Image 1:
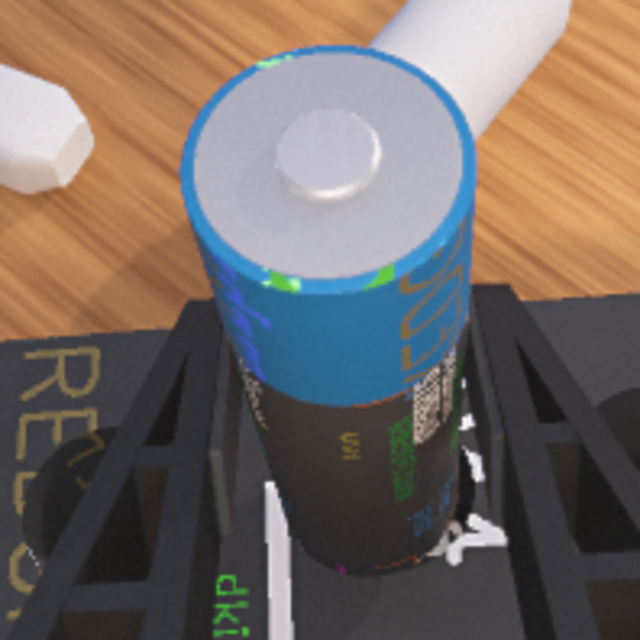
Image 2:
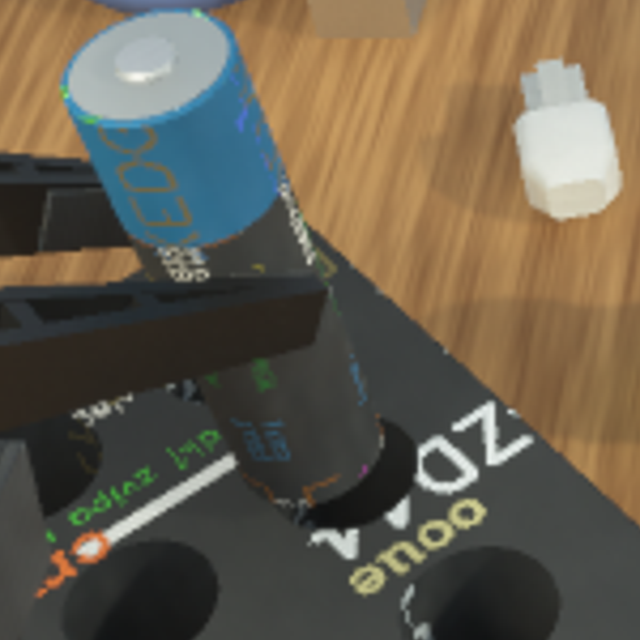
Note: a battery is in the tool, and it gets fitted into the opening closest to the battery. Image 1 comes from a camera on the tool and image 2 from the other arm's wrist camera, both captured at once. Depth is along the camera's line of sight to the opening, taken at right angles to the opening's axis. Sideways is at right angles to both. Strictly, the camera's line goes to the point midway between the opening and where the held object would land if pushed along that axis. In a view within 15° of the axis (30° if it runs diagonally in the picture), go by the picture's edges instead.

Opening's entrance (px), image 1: [386, 486]
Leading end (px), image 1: [369, 492]
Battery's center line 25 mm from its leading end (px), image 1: [359, 411]
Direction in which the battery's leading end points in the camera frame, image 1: [0.03, 0.43, 0.90]
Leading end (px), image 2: [311, 450]
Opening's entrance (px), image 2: [343, 472]
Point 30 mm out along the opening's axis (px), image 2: [292, 327]
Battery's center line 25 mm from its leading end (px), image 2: [261, 330]
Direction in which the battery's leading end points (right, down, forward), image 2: [0.12, 0.61, 0.78]
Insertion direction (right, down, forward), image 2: [0.09, 0.63, 0.77]
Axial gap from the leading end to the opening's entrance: 5.4 mm
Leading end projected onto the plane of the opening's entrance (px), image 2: [320, 474]
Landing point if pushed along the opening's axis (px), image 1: [371, 508]

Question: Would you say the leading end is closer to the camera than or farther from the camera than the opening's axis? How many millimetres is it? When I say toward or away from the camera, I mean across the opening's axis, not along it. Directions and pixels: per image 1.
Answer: 2.7 mm closer

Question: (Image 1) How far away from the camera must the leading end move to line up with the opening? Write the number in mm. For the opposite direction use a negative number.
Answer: 2.7

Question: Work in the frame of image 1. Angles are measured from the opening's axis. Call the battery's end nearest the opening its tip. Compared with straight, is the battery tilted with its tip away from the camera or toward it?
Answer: It's tilted with its tip away from the camera.

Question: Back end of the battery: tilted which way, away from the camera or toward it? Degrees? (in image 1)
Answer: Toward the camera, 2°
